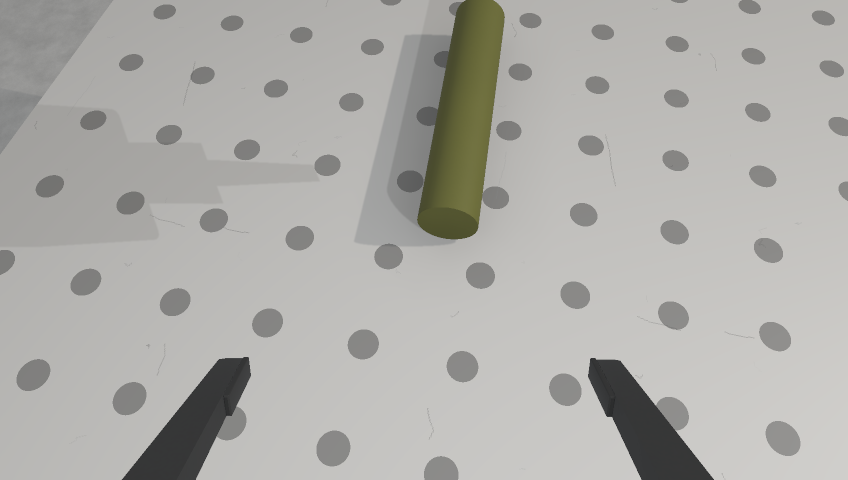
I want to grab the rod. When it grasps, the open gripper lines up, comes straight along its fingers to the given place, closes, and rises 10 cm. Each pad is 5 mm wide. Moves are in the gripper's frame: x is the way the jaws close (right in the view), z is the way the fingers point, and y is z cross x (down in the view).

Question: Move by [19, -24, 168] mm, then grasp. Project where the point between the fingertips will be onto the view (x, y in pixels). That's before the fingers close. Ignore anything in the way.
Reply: [459, 131]

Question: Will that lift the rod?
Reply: No
